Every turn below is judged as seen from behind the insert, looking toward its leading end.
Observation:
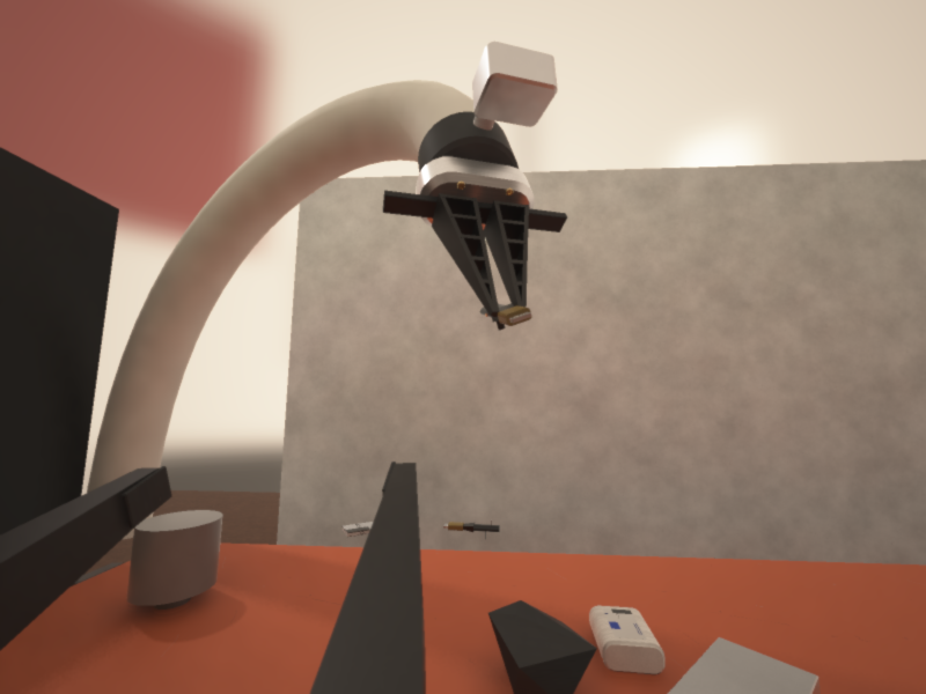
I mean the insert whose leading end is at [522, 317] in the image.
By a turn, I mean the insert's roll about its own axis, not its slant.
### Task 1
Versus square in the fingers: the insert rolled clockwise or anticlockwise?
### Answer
Clockwise
